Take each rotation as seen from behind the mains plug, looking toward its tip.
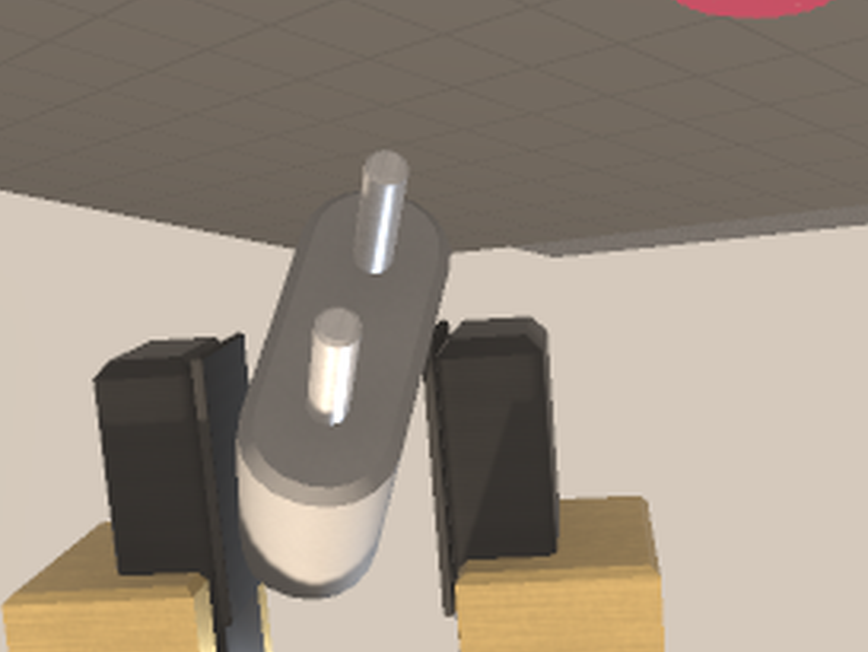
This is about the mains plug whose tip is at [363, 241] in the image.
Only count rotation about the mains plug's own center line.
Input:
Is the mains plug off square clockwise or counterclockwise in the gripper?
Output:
counterclockwise
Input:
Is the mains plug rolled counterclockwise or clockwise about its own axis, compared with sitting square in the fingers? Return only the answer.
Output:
counterclockwise
